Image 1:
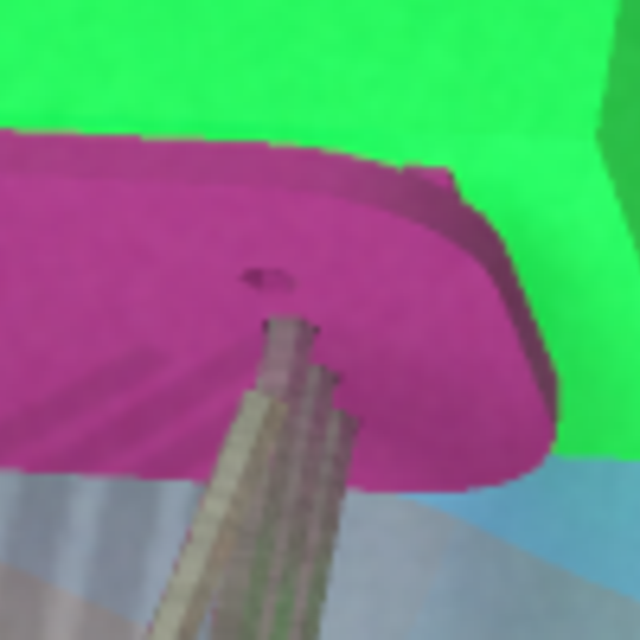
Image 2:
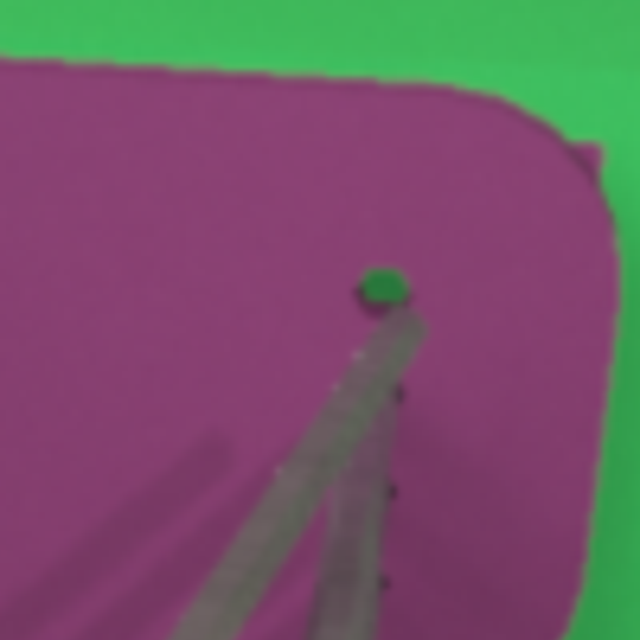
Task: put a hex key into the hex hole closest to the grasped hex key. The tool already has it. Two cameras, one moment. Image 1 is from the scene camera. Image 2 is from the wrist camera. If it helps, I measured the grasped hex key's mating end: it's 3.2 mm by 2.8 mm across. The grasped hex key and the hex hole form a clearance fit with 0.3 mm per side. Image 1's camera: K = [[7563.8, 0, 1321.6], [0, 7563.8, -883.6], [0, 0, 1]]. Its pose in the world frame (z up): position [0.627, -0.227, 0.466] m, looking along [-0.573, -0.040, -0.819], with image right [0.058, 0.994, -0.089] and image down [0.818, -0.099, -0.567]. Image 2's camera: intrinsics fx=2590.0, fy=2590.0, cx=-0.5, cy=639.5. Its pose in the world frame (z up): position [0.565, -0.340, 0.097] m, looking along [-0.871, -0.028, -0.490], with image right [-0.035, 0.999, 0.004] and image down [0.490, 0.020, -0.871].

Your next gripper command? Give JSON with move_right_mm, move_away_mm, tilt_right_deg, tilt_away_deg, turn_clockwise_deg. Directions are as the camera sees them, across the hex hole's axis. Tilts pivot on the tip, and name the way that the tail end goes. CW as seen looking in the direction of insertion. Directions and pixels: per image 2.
{"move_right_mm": -1.6, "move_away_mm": 1.6, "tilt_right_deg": 13, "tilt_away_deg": -8, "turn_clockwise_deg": 1}
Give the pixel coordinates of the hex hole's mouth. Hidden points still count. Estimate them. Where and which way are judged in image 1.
(269, 280)
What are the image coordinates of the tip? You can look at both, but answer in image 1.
(267, 396)
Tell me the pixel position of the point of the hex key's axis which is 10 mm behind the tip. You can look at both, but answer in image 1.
(208, 544)
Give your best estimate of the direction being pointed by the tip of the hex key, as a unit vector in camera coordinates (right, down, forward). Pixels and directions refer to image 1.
[0.31, -0.85, 0.42]
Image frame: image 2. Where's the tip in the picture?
(404, 325)
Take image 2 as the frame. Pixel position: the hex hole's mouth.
(383, 294)
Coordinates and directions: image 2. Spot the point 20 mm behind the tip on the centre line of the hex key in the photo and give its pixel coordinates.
(299, 487)
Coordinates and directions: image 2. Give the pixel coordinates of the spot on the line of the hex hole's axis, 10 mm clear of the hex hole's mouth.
(373, 353)
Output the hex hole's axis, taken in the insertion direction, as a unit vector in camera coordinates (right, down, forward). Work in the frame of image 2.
[0.19, -0.48, 0.86]
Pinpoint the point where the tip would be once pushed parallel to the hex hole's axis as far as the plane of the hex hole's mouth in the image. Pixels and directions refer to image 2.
(412, 275)
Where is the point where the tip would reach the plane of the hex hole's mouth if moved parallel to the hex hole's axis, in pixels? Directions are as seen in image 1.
(291, 271)
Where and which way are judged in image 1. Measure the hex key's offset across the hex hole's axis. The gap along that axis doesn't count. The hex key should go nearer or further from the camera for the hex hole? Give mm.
Further, 1.9 mm.
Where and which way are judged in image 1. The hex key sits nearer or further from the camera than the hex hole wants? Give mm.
Nearer, 1.9 mm.
